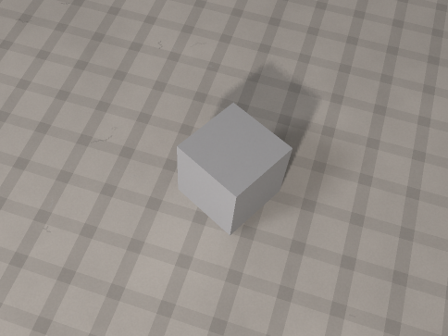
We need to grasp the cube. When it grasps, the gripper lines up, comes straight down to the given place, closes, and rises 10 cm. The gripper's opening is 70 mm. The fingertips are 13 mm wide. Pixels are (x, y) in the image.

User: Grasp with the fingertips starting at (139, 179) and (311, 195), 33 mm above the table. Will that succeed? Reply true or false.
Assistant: false
